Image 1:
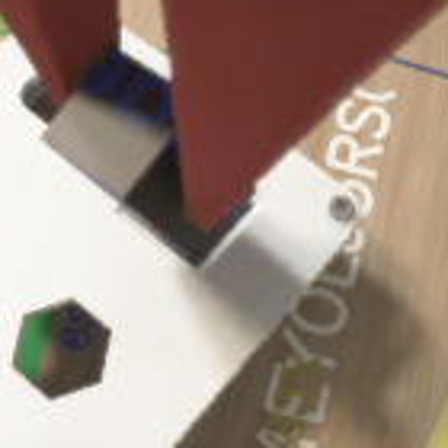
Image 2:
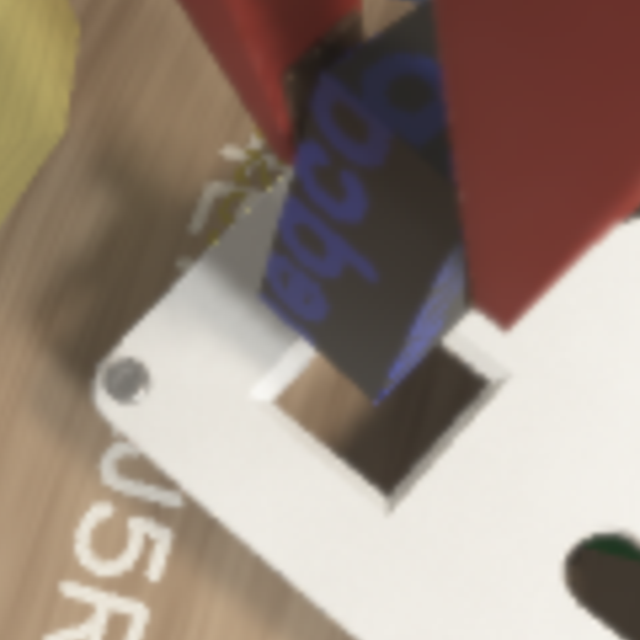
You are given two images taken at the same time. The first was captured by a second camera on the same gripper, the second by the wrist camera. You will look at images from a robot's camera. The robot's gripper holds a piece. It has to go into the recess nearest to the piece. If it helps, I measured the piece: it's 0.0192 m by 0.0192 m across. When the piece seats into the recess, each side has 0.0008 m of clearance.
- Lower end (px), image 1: (193, 202)
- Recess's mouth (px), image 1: (191, 205)
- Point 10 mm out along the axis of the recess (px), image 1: (191, 185)
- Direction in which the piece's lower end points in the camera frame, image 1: [0.18, 0.13, 0.98]
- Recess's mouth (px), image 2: (379, 385)
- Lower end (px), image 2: (368, 303)
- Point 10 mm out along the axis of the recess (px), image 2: (373, 357)
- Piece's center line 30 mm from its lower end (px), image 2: (429, 161)
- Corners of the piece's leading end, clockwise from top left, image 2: (257, 298), (362, 209), (475, 308), (374, 405)
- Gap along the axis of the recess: 14 mm
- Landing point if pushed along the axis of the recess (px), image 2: (376, 345)
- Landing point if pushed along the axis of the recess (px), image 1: (193, 228)

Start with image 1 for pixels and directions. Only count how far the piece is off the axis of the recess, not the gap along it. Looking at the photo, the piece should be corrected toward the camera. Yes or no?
No

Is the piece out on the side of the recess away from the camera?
No

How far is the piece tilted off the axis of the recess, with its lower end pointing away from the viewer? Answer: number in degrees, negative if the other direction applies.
6

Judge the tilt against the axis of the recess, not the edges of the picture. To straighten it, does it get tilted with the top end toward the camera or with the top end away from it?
Top away

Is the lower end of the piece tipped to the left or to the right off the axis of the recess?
Right

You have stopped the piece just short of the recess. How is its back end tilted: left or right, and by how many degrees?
Left, 16°
